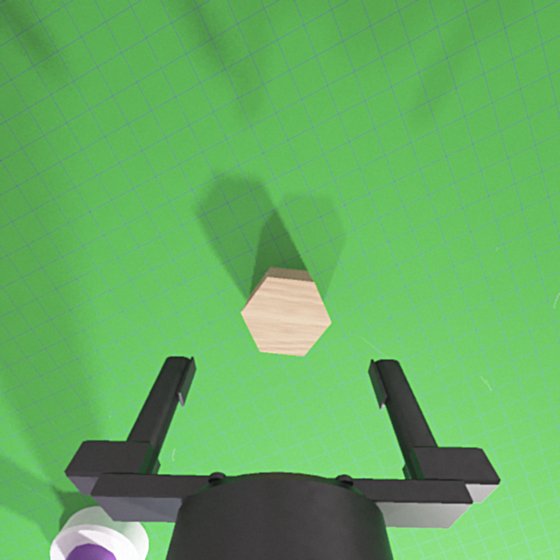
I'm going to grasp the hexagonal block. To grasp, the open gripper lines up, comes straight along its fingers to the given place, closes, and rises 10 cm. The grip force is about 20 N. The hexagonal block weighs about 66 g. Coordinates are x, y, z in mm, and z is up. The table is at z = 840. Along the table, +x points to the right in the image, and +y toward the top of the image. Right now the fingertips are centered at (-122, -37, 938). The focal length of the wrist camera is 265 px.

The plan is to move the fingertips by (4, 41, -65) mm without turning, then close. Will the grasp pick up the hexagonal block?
No
